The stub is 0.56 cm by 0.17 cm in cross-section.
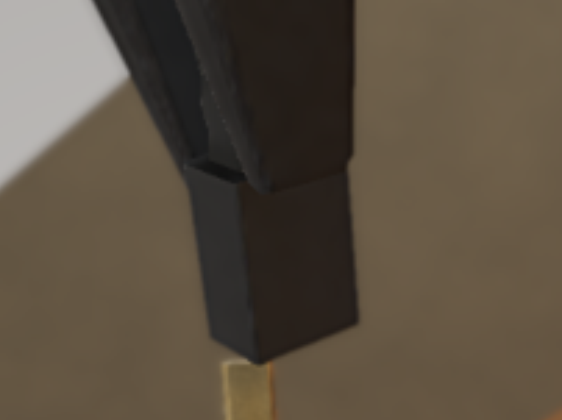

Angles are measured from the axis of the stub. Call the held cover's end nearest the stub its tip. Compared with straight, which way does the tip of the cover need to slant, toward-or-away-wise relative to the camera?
Toward the camera

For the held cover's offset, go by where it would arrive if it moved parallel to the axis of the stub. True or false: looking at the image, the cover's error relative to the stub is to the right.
True

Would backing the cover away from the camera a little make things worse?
Yes

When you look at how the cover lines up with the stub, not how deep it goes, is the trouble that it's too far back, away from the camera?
Yes

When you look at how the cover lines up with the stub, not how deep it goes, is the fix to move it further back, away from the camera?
No

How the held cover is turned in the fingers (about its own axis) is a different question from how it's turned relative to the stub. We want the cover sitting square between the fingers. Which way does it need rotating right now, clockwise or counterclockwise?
It needs rotating clockwise, by 12.9°.

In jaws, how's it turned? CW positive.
-12.9°

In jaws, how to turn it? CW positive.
+12.9°

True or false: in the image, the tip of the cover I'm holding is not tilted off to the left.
True

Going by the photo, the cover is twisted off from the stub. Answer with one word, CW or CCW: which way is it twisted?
CCW

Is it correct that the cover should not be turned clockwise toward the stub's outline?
No
